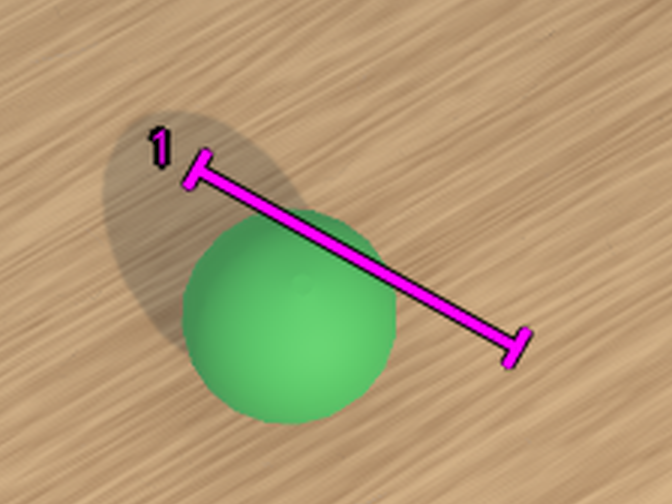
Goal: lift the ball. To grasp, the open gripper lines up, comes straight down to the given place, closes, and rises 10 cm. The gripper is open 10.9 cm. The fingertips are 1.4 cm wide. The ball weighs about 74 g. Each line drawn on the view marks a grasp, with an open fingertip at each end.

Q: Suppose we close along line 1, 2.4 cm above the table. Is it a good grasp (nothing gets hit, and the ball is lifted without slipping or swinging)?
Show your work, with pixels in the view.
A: Open fingertips: (197, 169) and (516, 348)
Way in: clear.
The fingers overlap it by 2.9 cm from their tips.
They only catch its edge, so the first finger pushes it aside.
Answer: No
